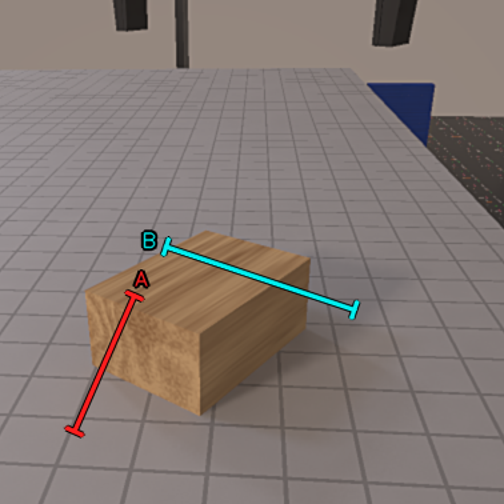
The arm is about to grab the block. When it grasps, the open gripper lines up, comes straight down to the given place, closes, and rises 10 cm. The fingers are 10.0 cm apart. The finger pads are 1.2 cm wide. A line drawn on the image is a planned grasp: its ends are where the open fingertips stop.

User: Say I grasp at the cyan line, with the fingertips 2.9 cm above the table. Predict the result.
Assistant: It's held firmly, and lifts cleanly.
